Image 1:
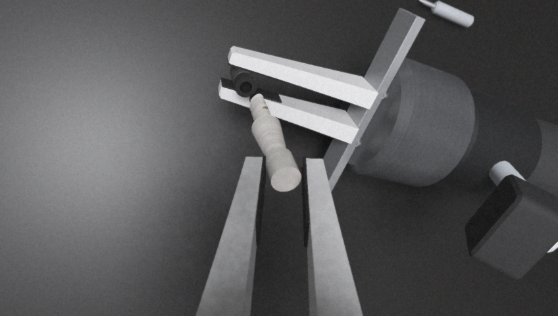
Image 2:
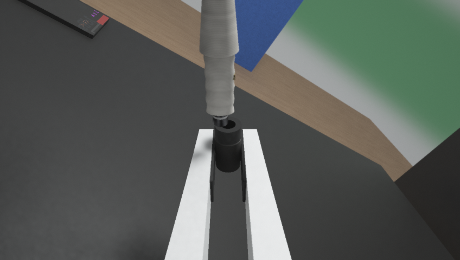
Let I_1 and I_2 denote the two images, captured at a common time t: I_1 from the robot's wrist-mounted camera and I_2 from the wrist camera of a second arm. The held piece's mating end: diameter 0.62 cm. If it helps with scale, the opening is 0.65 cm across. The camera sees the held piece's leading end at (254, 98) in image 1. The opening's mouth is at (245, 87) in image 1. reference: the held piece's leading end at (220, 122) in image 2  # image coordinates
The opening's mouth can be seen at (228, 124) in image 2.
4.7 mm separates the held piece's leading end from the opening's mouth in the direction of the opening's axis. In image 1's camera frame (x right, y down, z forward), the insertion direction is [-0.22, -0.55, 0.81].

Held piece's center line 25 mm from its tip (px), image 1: (263, 121)
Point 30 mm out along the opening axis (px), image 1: (255, 113)
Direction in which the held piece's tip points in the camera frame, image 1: [-0.22, -0.55, 0.81]
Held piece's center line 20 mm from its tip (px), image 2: (219, 78)
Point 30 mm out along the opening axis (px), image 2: (228, 59)
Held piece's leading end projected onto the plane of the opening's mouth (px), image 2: (220, 131)
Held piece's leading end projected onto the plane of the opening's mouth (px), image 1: (253, 94)
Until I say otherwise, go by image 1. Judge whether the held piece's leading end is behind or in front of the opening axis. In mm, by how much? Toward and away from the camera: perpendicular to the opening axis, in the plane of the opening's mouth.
5.7 mm behind
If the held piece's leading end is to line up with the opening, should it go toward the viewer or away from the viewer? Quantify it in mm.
5.7 mm toward
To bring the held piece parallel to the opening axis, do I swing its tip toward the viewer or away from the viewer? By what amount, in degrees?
0°
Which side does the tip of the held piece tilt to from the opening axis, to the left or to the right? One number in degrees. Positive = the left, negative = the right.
0
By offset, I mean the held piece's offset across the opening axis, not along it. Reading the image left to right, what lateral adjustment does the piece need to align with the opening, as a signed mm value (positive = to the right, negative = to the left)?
-2.2 mm
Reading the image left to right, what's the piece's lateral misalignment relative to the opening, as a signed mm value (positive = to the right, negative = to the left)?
+2.2 mm
